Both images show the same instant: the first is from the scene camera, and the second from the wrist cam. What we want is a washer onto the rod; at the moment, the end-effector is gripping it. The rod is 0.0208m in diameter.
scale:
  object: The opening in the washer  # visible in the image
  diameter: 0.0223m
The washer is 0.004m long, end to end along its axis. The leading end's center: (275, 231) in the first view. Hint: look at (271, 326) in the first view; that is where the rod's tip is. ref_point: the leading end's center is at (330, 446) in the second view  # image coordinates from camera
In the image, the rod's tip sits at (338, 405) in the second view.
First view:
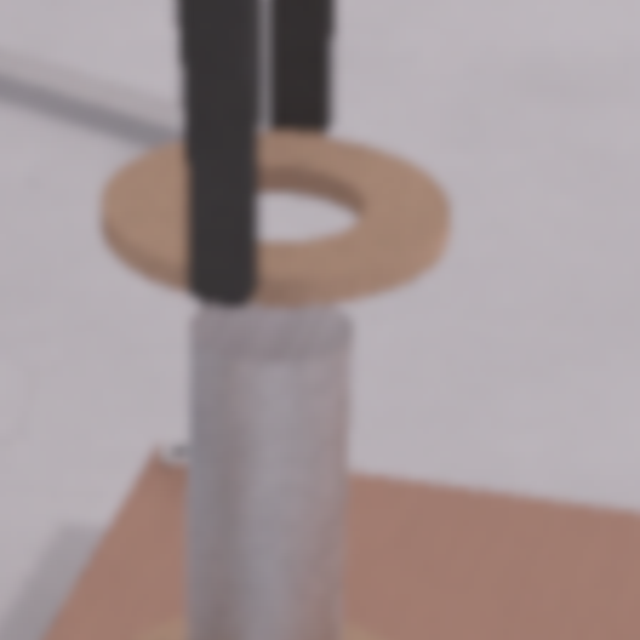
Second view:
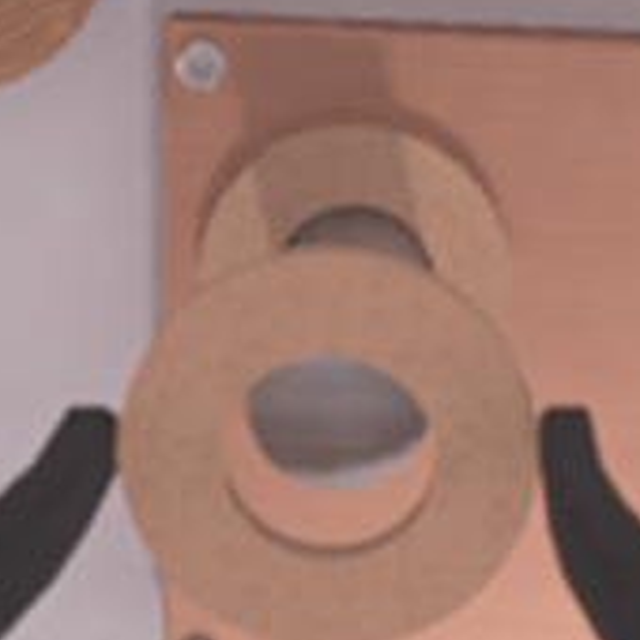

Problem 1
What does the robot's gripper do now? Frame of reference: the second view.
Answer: It's lined up and straight, so guide it straight on.
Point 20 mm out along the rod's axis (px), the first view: (275, 182)
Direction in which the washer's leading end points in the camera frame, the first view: [-0.04, 0.88, 0.47]
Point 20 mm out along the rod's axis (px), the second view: (329, 466)
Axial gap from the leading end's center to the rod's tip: 13.3 mm
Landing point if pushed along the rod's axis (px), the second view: (336, 407)
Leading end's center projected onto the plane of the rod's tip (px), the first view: (272, 327)
